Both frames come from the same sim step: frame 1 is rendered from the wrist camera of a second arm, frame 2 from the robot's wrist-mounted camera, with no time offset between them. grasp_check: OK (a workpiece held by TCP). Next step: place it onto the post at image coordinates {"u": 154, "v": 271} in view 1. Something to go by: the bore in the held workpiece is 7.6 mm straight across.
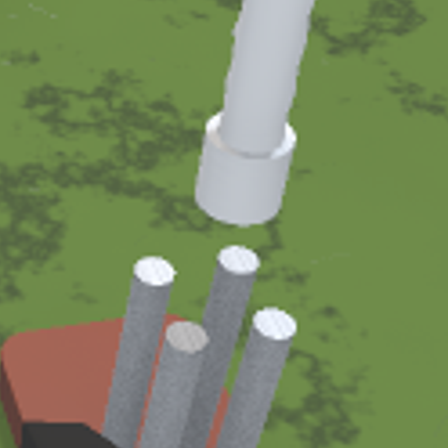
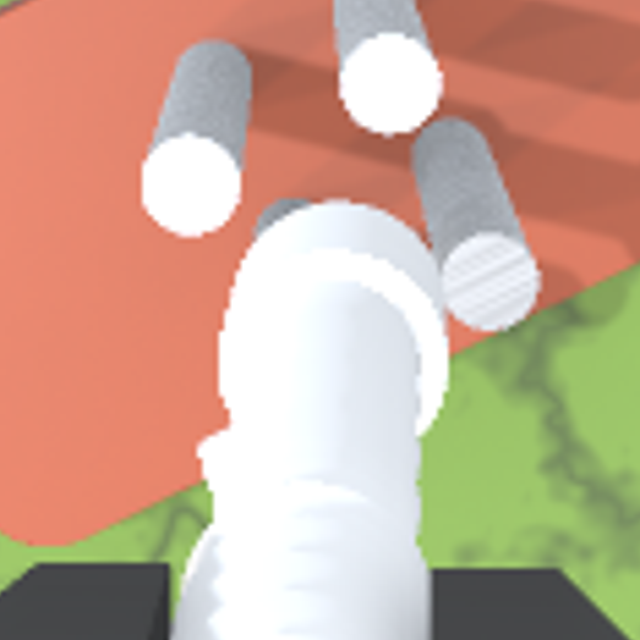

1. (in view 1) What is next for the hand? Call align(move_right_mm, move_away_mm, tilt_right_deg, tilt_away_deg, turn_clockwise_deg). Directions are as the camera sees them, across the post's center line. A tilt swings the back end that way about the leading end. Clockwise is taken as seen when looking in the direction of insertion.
align(-10.9, 2.7, 2, -2, 0)
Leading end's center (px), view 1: [237, 199]
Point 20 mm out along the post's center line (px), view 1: [171, 190]
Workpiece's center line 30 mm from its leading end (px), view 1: [268, 49]
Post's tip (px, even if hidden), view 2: [291, 381]
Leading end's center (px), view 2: [339, 306]
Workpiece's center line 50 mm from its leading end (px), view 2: [311, 566]
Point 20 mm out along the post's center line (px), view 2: [291, 453]
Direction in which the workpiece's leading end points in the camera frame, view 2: [-0.01, -0.19, 0.98]
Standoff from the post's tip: 23.3 mm
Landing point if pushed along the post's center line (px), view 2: [335, 237]
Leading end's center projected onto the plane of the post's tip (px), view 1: [212, 294]
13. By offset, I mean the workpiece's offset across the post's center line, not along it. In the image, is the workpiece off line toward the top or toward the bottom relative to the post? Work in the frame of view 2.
Toward the top
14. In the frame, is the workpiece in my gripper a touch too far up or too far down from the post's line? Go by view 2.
up
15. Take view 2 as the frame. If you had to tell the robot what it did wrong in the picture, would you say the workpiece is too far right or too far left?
I'd say it's too far right.
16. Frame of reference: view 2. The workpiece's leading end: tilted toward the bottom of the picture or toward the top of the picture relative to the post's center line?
Up
